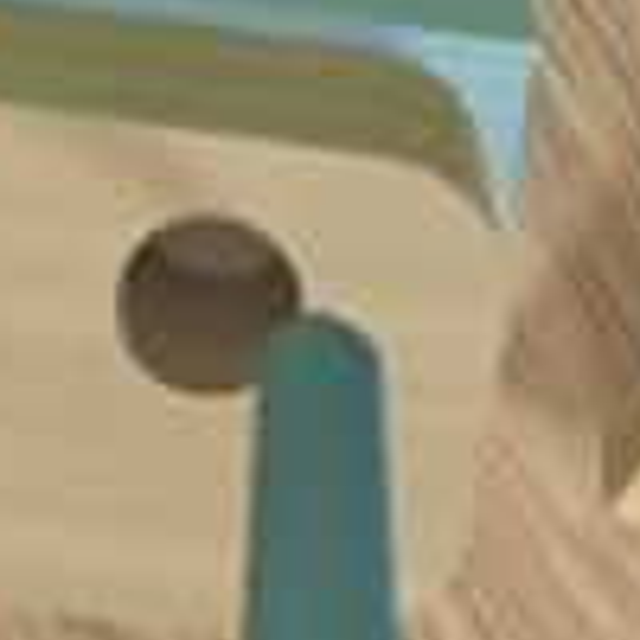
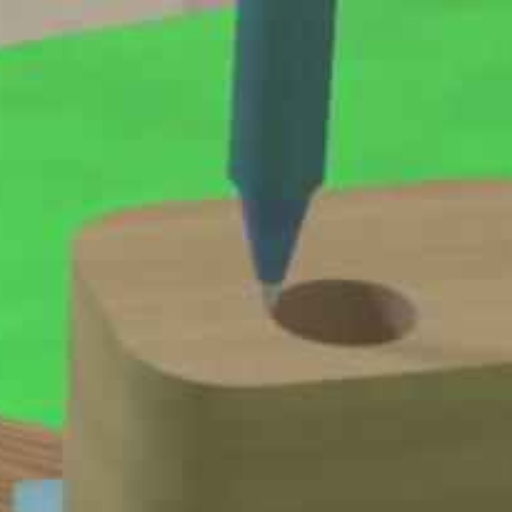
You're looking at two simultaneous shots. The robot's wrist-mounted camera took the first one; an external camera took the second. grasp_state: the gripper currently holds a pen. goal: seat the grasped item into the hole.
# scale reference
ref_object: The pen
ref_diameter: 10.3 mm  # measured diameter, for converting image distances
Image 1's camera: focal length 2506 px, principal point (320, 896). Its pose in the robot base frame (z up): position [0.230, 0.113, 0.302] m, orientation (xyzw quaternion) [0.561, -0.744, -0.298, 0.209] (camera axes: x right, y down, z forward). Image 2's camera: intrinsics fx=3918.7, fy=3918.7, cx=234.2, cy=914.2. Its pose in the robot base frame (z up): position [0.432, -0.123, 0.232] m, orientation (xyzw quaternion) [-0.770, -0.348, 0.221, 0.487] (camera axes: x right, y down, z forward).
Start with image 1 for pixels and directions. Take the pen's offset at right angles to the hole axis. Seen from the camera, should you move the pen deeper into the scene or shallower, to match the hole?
Deeper

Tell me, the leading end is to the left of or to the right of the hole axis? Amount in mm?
right, 9.5 mm
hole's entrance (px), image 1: (209, 308)
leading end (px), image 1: (320, 310)
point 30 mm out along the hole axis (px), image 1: (194, 443)
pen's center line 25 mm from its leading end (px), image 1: (320, 421)
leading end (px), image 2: (267, 311)
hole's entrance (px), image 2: (344, 312)
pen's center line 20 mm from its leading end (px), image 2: (278, 137)
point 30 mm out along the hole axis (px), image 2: (363, 51)
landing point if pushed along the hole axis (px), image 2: (266, 327)
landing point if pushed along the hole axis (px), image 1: (320, 302)
